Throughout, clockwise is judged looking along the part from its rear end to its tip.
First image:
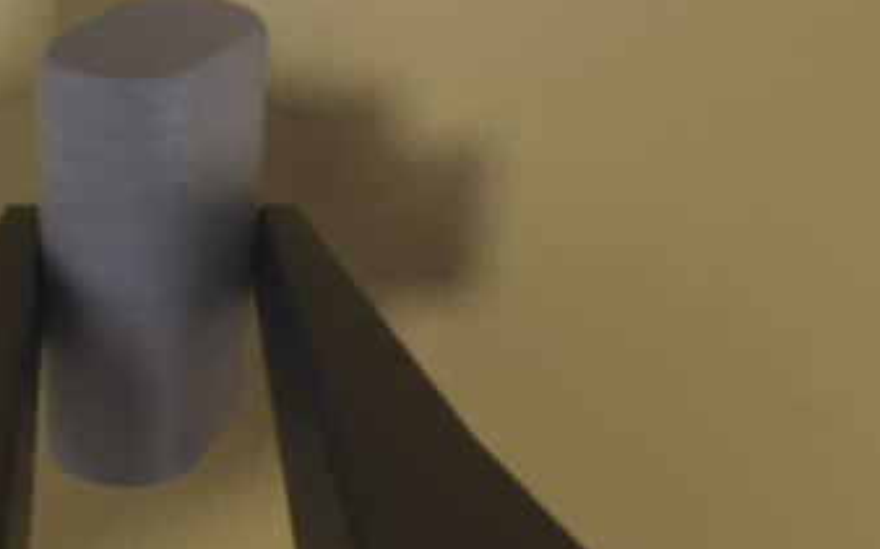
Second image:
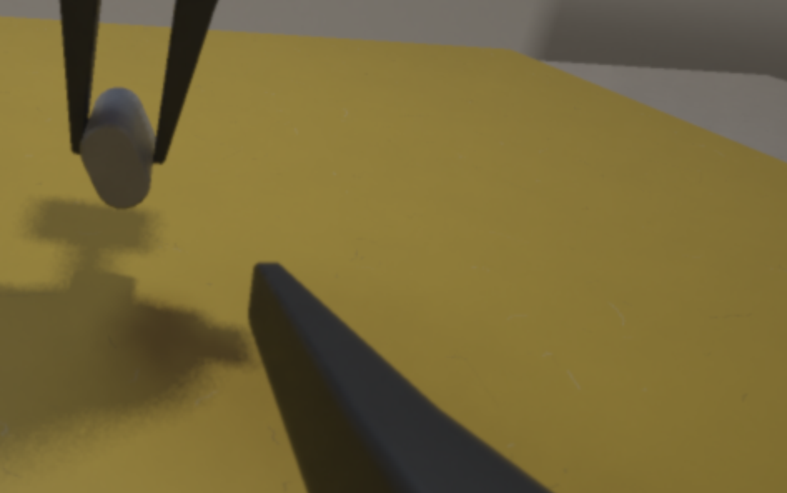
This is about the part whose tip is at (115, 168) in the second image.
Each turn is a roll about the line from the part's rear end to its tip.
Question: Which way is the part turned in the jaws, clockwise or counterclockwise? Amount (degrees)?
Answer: clockwise, 31°
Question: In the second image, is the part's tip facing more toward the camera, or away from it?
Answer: toward
